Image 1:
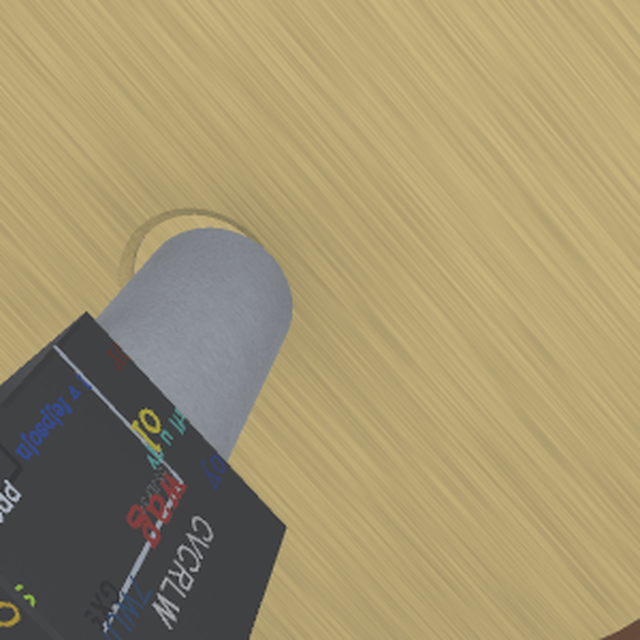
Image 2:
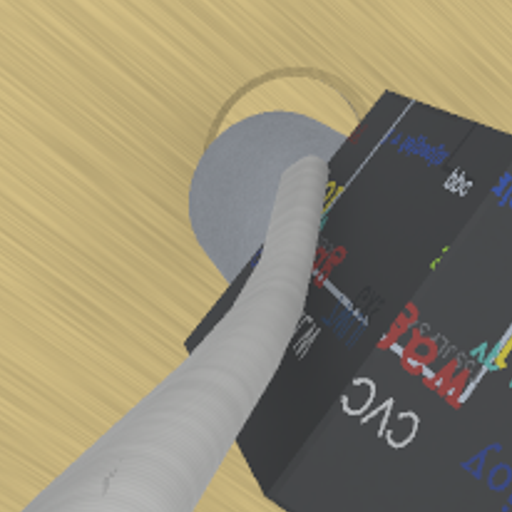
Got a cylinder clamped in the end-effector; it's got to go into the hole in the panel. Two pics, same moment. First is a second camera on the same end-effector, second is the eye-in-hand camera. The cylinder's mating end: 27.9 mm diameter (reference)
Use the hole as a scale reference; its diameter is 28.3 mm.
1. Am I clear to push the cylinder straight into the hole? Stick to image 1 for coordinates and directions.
Not yet. Move the cylinder 6.7 mm to the left and 3.4 mm toward the bottom of the picture. Then guide it straight in.
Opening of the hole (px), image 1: (196, 288)
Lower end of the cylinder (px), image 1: (215, 301)
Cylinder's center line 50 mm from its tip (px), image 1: (116, 451)
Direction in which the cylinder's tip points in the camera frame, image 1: [0.34, -0.44, 0.83]
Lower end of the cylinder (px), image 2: (273, 194)
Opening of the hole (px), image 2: (293, 156)
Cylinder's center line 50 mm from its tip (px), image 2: (373, 278)
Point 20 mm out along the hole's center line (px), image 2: (326, 178)
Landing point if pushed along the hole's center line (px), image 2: (257, 181)
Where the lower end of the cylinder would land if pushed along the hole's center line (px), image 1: (231, 276)
